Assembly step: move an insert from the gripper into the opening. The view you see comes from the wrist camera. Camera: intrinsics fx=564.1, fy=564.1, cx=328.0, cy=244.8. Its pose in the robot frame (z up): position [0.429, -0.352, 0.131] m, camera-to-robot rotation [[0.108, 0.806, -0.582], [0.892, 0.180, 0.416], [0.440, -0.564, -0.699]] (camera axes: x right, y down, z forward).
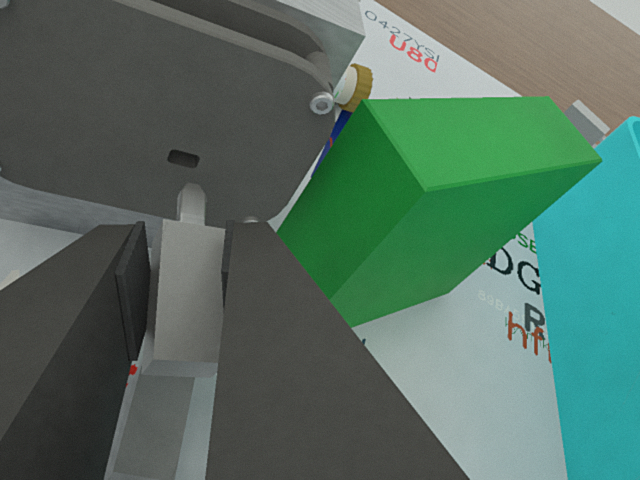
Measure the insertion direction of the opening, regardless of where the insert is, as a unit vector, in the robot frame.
[-1.00, 0.03, 0.00]
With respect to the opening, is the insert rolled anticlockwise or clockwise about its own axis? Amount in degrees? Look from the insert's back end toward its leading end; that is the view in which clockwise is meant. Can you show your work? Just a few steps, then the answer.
Across its leading end, its midline runs from [185, 184] to [199, 186]
Matched to the opening, that would run from [185, 184] to [199, 186]
So it's rolled about 0°
Answer: 0°
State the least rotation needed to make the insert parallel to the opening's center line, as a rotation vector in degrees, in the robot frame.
[0, -10, -4]
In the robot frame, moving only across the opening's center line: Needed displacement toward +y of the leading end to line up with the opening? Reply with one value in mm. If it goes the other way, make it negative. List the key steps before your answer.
Move to the right ≈ -2.2 mm, along [0.03, 0.98, 0.20]
Move away from the viewer ≈ -3.9 mm, along [0.01, 0.20, -0.98]
y: -2.2 × 0.98 + -3.9 × 0.2 = -2.9 mm
Answer: -2.9
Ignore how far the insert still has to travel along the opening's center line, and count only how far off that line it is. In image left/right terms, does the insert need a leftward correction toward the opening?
Yes
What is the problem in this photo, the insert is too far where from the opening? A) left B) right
B
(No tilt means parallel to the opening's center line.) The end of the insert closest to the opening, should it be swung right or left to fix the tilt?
It should be swung right.
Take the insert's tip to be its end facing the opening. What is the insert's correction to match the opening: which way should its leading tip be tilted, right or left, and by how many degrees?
Right, 2 degrees
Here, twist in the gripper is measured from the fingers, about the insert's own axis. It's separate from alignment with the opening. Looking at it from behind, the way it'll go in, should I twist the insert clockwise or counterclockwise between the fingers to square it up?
counterclockwise
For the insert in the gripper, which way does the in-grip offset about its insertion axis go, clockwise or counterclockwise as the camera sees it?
clockwise
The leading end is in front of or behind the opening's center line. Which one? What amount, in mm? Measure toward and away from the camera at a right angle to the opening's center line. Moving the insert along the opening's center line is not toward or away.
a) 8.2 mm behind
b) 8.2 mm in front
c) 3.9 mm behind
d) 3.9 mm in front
c
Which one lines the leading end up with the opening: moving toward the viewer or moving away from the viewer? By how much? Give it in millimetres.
3.9 mm toward
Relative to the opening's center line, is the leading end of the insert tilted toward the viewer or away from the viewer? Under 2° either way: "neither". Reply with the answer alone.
Toward
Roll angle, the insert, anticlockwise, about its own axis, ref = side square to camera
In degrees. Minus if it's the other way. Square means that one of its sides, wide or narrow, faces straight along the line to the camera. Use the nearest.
-13
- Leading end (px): [192, 185]
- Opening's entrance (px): [183, 159]
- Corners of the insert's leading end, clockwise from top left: [187, 182], [200, 184], [198, 188], [184, 186]
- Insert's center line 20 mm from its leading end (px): [188, 278]
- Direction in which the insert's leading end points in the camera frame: [-0.07, -0.89, 0.44]
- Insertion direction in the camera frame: [-0.08, -0.80, 0.59]
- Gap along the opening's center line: 3.2 mm
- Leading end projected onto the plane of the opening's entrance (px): [193, 174]
